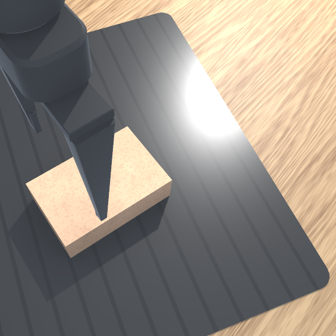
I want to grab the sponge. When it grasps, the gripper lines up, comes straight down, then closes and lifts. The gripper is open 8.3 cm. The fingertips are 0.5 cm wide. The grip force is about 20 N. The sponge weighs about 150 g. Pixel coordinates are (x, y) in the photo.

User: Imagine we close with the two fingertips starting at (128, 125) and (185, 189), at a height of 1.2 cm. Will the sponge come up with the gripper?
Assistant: No.
